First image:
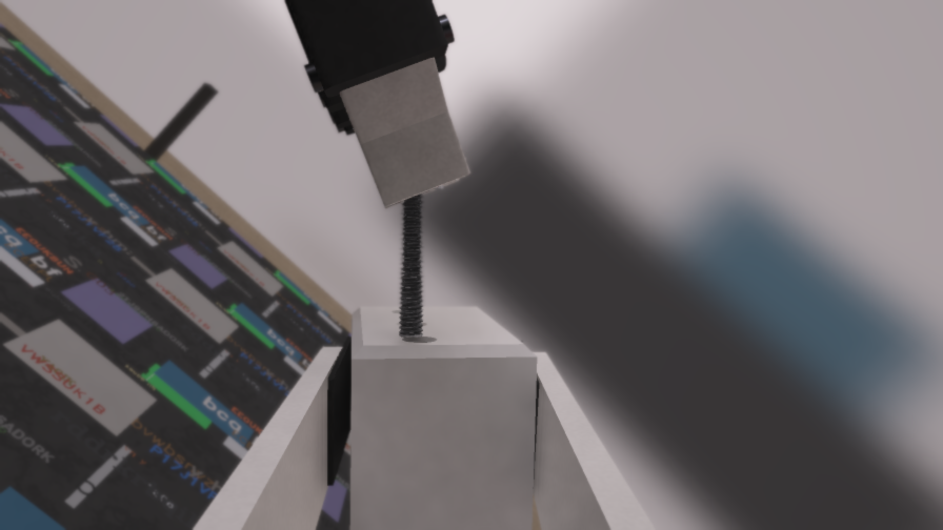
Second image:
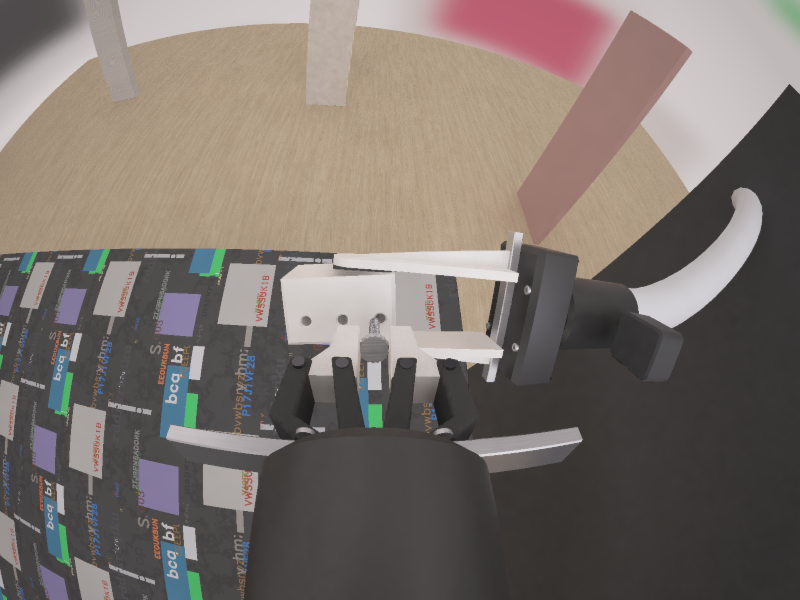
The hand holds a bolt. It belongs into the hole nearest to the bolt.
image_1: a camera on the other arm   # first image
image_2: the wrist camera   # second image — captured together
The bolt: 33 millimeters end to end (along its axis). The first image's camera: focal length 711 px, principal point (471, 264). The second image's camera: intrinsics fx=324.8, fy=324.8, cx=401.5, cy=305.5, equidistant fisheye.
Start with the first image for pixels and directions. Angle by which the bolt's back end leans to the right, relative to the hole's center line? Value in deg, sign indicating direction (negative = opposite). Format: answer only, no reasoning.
-0.3

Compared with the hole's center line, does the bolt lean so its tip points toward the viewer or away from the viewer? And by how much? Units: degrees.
0.9 degrees toward

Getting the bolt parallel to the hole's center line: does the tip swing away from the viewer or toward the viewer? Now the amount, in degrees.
0.9 degrees away

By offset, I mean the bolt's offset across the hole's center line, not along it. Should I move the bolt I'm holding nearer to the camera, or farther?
I should move it nearer.

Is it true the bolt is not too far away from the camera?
No
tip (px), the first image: (411, 335)
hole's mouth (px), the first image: (419, 339)
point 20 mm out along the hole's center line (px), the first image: (421, 236)
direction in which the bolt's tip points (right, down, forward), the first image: [-0.02, 1.00, 0.06]
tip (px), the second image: (374, 322)
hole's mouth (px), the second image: (380, 319)
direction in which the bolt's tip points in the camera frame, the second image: [-0.07, -0.29, 0.95]
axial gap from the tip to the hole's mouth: 0.2 mm
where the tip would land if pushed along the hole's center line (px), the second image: (374, 321)
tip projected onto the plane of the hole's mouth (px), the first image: (410, 336)
